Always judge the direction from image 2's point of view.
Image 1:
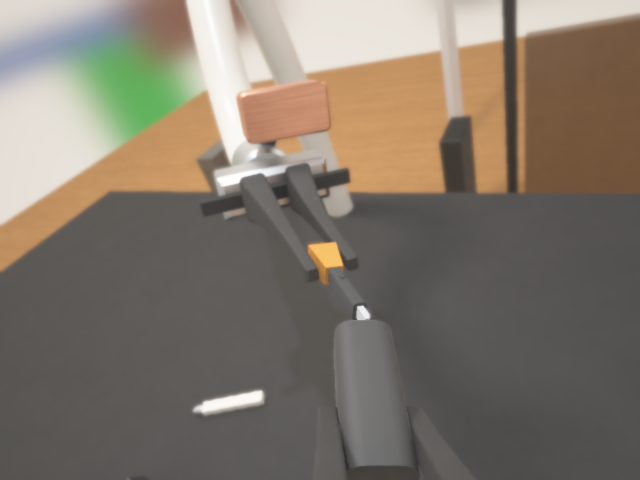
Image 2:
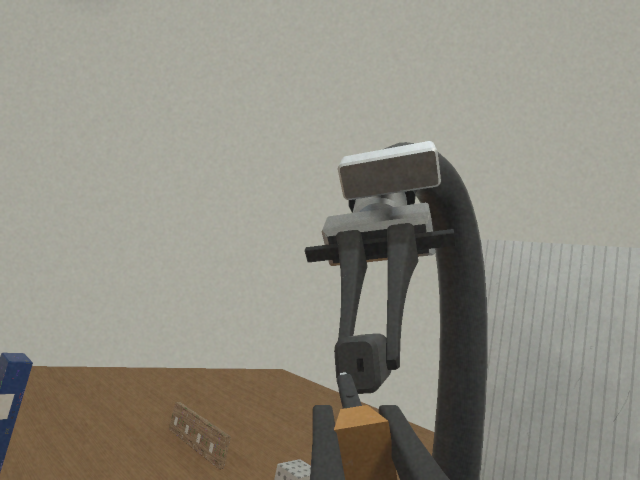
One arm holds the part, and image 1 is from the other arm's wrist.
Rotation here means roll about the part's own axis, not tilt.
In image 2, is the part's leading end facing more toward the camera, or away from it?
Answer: Away

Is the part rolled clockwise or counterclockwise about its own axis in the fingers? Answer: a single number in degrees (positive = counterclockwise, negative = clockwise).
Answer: 9
